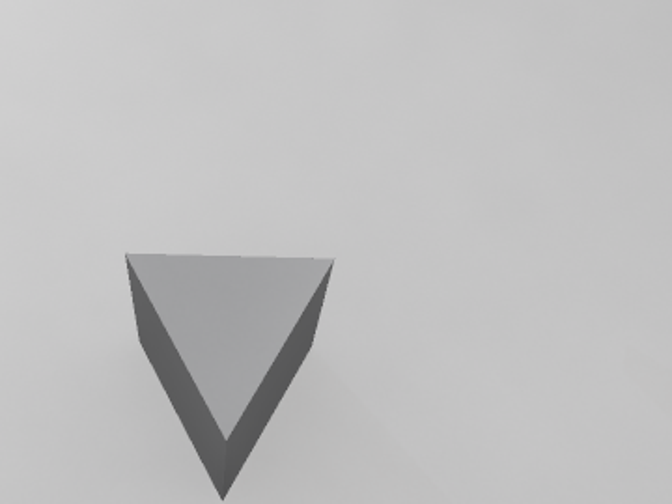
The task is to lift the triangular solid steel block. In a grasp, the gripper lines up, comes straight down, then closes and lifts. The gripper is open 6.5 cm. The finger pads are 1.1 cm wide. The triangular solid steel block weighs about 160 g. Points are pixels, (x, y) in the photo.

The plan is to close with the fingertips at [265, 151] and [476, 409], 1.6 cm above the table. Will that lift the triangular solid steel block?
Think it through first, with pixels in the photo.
Way in: clear.
Between the pads: nothing. They close 0.7 cm to the side of it.
Answer: No
